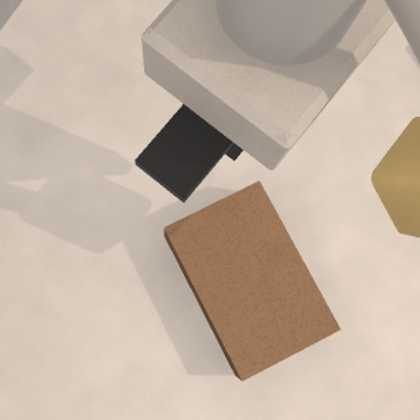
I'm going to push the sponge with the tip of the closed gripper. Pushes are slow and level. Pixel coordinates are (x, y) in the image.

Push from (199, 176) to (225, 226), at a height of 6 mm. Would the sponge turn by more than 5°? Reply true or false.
false
